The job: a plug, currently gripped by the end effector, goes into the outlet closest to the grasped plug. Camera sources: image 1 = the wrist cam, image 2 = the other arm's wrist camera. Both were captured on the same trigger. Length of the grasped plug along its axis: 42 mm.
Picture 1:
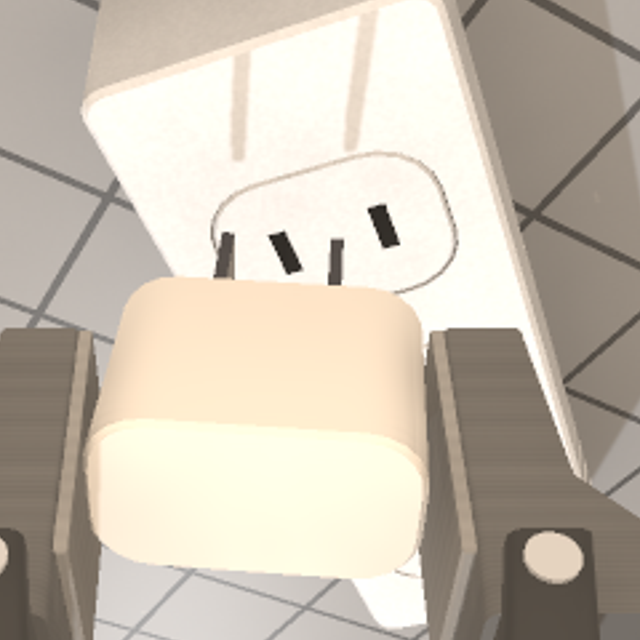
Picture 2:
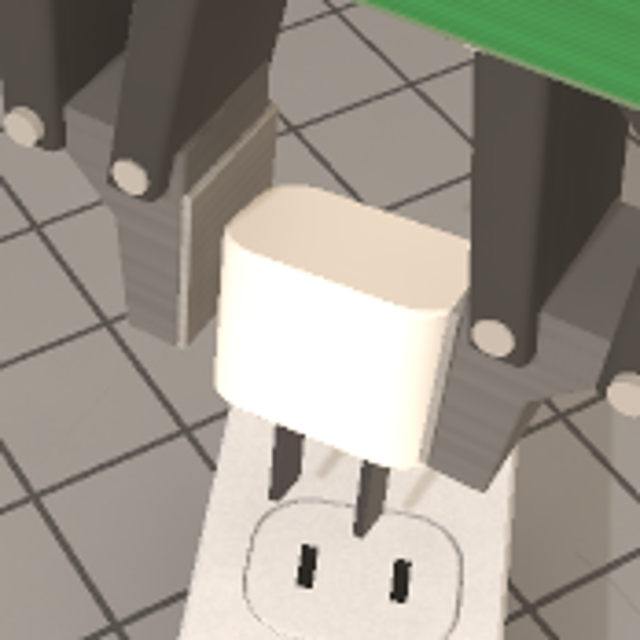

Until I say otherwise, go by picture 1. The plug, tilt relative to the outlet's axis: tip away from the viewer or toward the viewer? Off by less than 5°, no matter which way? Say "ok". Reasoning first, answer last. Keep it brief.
Tip at [282, 256]
30 mm back along its center line: [263, 419]
If it were straight, that would be at [282, 456]
The difference has a component of 33.5 px toward the viewer
At about 6.25 px/mm, that's 33.5 / 6.25 = 5.4 mm
Its back end leans asin(5.4 / 30) = 10° that way, so its tip points away from the viewer
=> Away
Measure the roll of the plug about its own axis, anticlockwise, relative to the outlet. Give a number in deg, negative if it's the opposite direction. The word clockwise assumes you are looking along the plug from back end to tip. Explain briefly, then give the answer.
Across its tip, its midline runs from [222, 253] to [342, 260]
Matched to the outlet, that would run from [226, 271] to [339, 241]
So it's rolled about 21° clockwise
=> -21
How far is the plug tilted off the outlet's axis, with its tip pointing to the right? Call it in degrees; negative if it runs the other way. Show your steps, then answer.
Tip at [282, 256]
30 mm back along its center line: [263, 419]
If it were straight, that would be at [282, 456]
The difference has a component of 17.1 px to the left
At about 9.92 px/mm, that's 17.1 / 9.92 = 1.7 mm
Its back end leans asin(1.7 / 30) = 3° that way, so its tip points to the right
=> 3
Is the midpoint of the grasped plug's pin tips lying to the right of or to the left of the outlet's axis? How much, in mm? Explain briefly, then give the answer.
Tip at [282, 256], outlet at [334, 240]
Gap along the axis ≈ 6.6 mm
Pushed straight in, it lands at [282, 219]
Its miss has a component of 51.9 px to the left
Scale that way ≈ 8.15 px/mm
Offset = 51.9 / 8.15 = 6.4 mm
=> 6.4 mm left
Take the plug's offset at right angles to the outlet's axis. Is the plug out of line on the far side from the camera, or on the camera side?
On the camera side, 3.5 mm.
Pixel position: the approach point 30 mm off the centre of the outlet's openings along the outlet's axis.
[342, 427]
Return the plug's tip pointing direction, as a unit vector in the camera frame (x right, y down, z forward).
[0.09, -0.63, 0.77]
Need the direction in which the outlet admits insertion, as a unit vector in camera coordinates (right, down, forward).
[0.02, -0.76, 0.65]
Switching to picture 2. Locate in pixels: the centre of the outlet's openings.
[353, 573]
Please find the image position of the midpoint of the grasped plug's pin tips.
[325, 507]
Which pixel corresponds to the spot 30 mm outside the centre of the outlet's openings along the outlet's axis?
[372, 432]
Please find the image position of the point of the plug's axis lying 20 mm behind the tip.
[339, 391]
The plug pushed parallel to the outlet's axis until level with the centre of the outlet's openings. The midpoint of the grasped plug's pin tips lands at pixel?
[322, 536]
